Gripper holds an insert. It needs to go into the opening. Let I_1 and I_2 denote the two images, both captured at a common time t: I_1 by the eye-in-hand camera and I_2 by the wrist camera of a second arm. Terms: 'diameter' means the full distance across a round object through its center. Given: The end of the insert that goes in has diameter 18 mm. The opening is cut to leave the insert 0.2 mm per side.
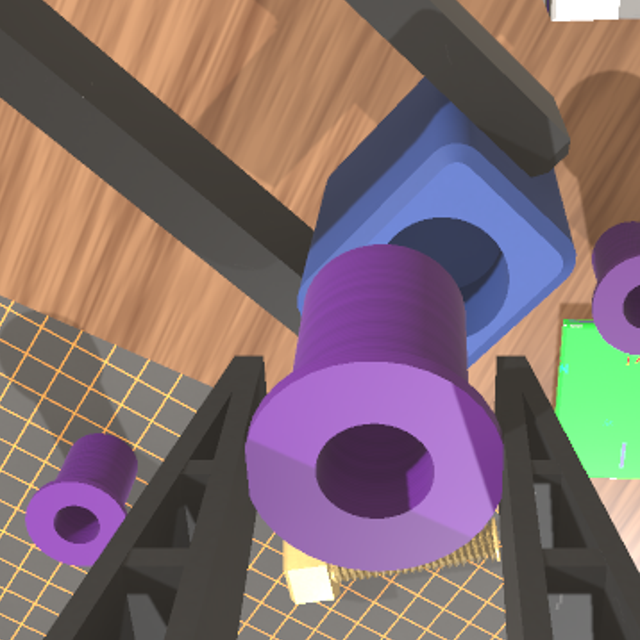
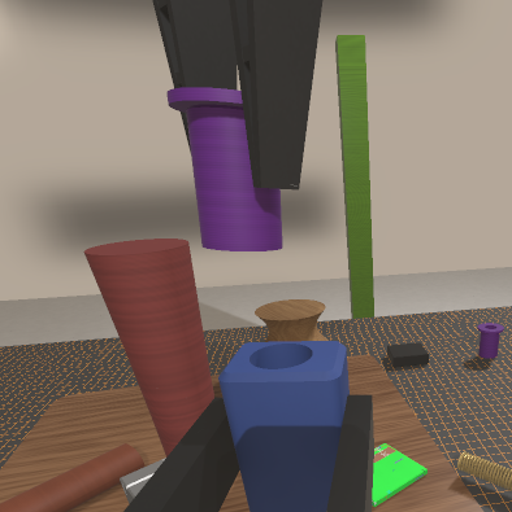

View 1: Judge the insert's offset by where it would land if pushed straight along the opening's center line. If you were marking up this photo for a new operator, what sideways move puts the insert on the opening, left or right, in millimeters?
Right, 6.9 mm

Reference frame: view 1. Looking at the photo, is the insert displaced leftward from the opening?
Yes

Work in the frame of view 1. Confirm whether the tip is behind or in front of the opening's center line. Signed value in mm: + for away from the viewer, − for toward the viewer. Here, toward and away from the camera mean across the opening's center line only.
-8.8

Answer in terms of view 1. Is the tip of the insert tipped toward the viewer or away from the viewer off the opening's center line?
Toward

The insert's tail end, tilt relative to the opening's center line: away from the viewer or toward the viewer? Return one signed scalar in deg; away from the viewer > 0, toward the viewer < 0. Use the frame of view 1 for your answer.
6
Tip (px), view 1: [384, 317]
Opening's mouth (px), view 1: [442, 280]
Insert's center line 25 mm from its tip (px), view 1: [376, 449]
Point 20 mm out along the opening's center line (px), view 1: [442, 342]
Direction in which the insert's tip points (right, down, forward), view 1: [0.00, -0.57, 0.82]
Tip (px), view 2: [243, 246]
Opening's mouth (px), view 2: [281, 355]
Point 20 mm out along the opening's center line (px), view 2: [271, 287]
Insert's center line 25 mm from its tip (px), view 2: [233, 121]
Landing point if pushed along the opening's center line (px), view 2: [265, 372]
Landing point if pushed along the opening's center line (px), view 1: [393, 217]

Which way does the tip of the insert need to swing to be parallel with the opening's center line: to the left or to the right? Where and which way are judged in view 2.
Right

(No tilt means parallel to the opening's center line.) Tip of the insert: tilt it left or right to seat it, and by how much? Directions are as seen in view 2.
Right by 5°

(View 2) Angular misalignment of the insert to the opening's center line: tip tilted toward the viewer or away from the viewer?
Toward

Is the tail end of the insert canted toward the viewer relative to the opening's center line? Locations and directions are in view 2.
No
